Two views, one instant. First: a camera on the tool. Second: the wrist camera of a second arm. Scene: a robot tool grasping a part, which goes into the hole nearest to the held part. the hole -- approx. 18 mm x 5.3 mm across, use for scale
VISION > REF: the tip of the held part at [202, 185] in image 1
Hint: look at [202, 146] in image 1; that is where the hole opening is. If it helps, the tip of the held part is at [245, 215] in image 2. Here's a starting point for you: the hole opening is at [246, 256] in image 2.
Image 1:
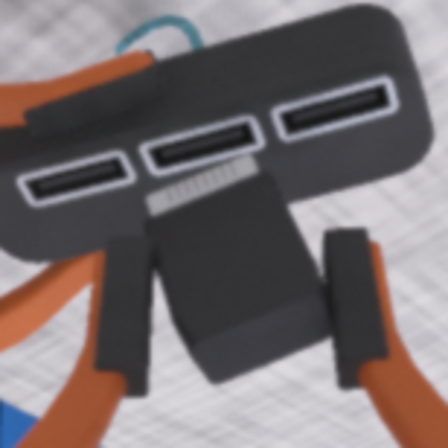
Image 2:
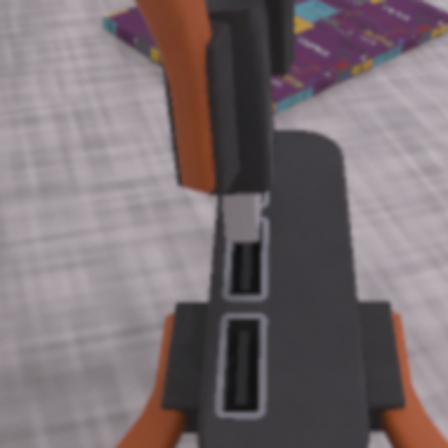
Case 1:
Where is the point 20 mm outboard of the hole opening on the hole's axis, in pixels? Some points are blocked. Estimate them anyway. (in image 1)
[202, 230]

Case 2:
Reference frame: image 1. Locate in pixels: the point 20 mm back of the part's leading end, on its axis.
[233, 263]

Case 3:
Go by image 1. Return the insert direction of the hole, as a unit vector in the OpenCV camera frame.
[0.00, -0.54, 0.84]

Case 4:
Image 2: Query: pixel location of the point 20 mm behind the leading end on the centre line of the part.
[236, 101]

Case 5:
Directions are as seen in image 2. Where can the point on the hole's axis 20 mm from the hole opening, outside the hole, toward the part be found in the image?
[242, 167]

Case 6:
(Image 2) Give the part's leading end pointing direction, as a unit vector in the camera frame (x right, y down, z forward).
[0.06, 0.92, 0.38]

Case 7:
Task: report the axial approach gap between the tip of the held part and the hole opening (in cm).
1.0

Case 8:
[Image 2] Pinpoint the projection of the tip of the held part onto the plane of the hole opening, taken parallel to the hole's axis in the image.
[247, 256]

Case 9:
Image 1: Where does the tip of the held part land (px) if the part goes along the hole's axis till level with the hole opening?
[202, 146]

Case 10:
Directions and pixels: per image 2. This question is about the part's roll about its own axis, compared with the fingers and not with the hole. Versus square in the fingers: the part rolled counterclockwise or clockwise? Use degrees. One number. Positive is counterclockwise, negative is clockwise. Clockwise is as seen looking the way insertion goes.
16

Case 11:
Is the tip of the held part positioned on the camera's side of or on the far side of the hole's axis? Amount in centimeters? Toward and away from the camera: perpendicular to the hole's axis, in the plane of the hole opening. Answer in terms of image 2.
0.0 cm

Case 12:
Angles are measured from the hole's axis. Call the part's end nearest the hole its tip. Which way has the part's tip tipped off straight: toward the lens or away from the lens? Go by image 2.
Toward the lens, by 14°.

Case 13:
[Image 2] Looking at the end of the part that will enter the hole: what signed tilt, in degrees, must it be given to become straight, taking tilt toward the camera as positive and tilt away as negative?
-14°

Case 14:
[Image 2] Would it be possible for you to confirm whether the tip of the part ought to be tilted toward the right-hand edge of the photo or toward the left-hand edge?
It ought to be tilted toward the left-hand edge.

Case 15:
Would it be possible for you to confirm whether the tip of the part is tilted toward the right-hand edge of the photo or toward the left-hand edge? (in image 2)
It is tilted toward the right-hand edge.

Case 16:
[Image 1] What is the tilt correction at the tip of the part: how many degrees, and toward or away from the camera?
7° toward the camera

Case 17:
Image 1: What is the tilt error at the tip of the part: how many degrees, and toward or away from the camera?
7° away from the camera
